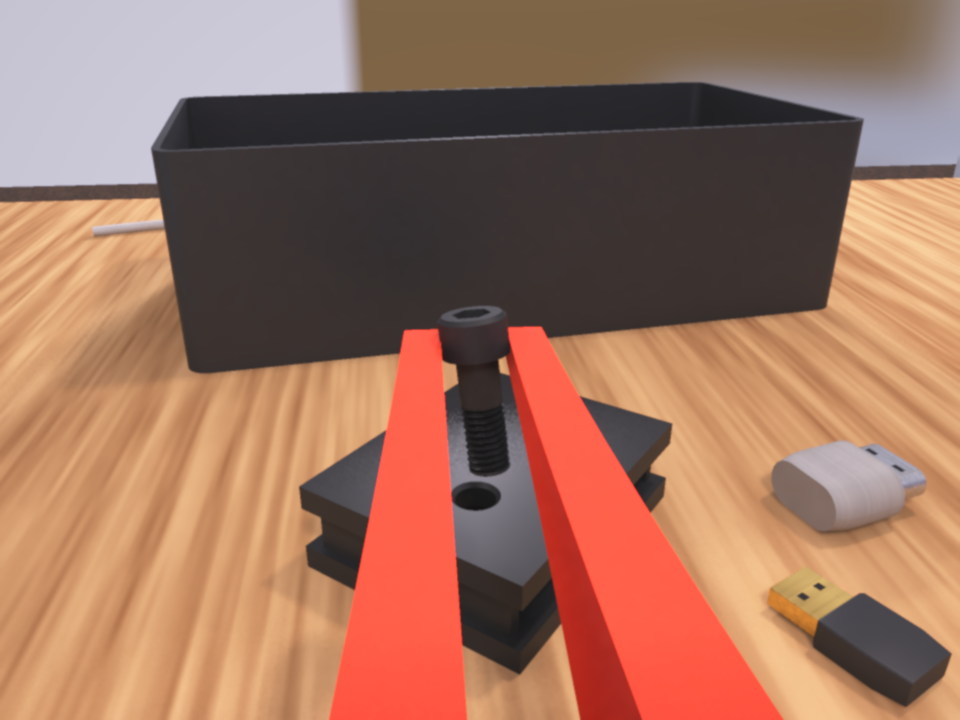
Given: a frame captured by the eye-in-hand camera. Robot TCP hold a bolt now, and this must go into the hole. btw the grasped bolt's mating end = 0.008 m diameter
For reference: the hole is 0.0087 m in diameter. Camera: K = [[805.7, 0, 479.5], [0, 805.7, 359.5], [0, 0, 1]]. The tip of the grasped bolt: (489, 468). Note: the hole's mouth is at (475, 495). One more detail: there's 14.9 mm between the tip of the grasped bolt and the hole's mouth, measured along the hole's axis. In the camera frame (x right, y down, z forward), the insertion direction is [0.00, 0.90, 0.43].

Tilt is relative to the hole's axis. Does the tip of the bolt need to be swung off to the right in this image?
No.

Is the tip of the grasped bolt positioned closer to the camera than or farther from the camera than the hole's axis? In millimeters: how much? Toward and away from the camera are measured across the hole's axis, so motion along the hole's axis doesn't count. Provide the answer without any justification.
12.6 mm closer

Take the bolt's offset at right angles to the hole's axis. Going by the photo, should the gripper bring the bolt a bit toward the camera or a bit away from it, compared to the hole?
A bit away from the camera, 12.6 mm.

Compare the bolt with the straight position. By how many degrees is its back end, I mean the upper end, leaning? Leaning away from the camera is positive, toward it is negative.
+9°
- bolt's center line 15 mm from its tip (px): (480, 392)
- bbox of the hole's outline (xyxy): [454, 483, 496, 508]
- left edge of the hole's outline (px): (454, 495)
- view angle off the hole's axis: 55°
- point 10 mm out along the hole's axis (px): (475, 454)
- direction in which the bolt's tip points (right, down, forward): [0.11, 0.95, 0.29]
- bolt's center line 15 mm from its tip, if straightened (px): (490, 397)
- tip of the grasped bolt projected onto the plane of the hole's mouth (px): (489, 533)
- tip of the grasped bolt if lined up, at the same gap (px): (475, 433)
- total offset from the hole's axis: 12.9 mm
